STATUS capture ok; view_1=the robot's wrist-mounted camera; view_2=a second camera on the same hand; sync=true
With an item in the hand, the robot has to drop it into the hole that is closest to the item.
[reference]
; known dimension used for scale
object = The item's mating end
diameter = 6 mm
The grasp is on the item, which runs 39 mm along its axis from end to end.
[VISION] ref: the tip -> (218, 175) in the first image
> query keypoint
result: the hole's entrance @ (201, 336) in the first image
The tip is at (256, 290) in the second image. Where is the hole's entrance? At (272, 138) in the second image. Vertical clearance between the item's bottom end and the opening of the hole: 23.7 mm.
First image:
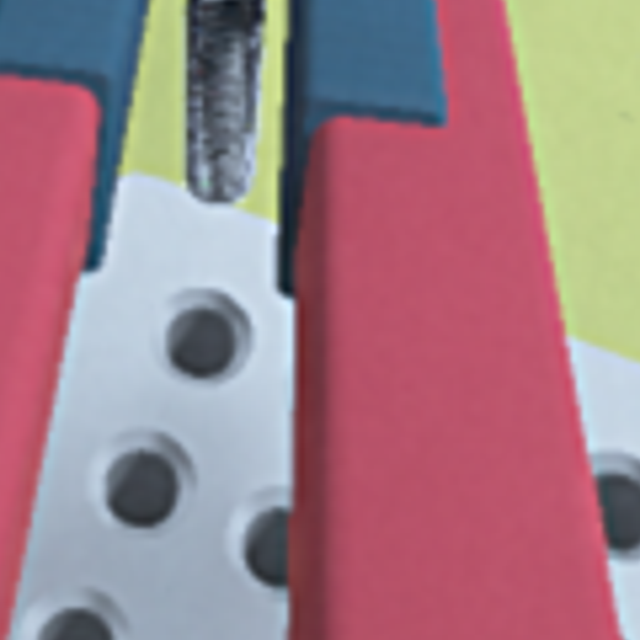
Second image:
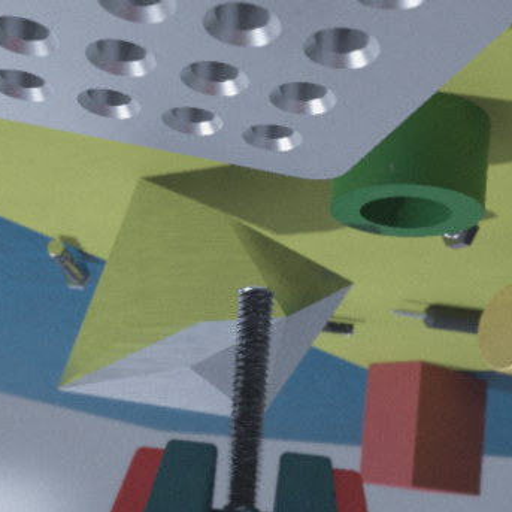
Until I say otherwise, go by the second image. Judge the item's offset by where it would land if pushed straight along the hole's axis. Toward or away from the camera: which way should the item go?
Toward the camera

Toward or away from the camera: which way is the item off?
Away from the camera

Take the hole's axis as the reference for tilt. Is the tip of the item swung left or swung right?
It's swung left.

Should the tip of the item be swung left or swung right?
It should be swung right.
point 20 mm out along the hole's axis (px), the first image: (212, 236)
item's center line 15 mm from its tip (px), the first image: (222, 82)
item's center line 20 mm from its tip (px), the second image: (248, 415)
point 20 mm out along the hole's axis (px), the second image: (259, 261)
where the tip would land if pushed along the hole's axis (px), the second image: (271, 147)
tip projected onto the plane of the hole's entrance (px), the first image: (205, 298)
